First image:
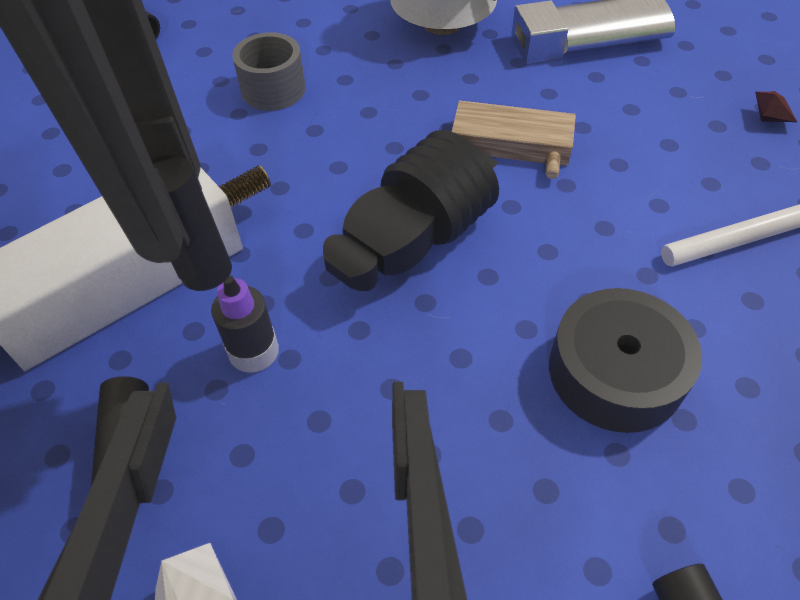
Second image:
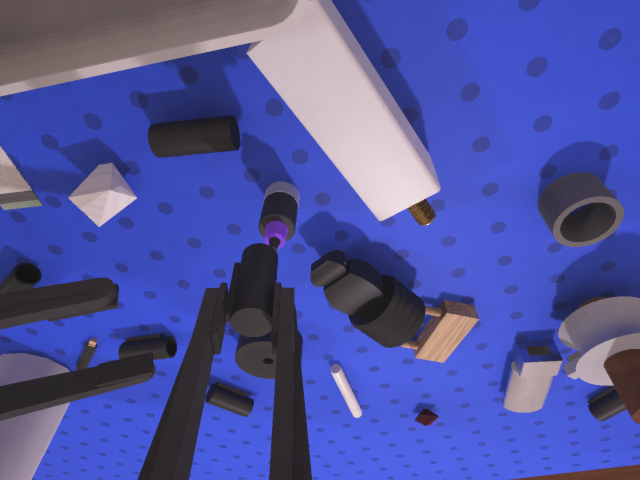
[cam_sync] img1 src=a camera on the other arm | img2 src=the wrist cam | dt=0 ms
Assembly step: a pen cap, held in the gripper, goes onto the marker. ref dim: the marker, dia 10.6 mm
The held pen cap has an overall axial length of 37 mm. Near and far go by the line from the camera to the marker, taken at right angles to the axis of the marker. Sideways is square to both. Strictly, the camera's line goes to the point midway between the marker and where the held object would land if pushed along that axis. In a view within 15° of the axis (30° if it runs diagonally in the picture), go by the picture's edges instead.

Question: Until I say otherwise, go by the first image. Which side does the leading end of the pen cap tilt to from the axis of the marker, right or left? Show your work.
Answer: Leading end at [206, 271]
30 mm back along its center line: [171, 195]
If it were straight, that would be at [178, 199]
The difference has a component of 5.0 px left
At about 3.97 px/mm, that's 5.0 / 3.97 = 1.3 mm
Its tail end leans asin(1.3 / 30) = 2° that way, so its leading end points right
Answer: right

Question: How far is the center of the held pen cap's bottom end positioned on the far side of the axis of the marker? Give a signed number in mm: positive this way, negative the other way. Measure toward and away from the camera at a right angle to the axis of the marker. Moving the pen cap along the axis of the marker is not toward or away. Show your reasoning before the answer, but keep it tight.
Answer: The first image: leading end at [206, 271], marker at [228, 279]
The second image: leading end at [260, 256], marker at [273, 249]
Let g be the gap along the axis, d the offset away from the first image's camera, and s the offset to the right in the first image
s ≈ -5.2 mm
In the first image it looks 4.0 mm out along the axis: 0.64 g + 0.76 d + 0.01 s = 4.0
In the second image it looks 4.0 mm out along the axis: 0.68 g - 0.39 d + 0.62 s = 4.0
Solving: g = 9.2 mm, d = -2.4 mm
Answer: -2.4

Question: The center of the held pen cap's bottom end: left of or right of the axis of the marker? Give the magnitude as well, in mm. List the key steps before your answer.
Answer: Leading end at [206, 271], marker at [228, 279]
Gap along the axis ≈ 9.2 mm
Pushed straight on, it lands at [214, 290]
Its miss has a component of 17.4 px left
Scale that way ≈ 3.35 px/mm
Offset = 17.4 / 3.35 = 5.2 mm
Answer: left, 5.2 mm

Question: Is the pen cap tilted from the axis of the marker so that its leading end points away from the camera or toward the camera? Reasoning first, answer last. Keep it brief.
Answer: Leading end at [206, 271]
30 mm back along its center line: [171, 195]
If it were straight, that would be at [178, 199]
The difference has a component of 6.9 px away from the camera
At about 2.69 px/mm, that's 6.9 / 2.69 = 2.6 mm
Its tail end leans asin(2.6 / 30) = 5° that way, so its leading end points toward the camera
Answer: toward
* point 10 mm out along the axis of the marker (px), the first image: [221, 258]
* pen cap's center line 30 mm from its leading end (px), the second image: [253, 308]
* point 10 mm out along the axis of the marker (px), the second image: [270, 265]
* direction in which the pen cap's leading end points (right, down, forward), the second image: [-0.03, -0.60, 0.80]
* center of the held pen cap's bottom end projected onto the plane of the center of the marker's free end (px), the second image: [263, 242]
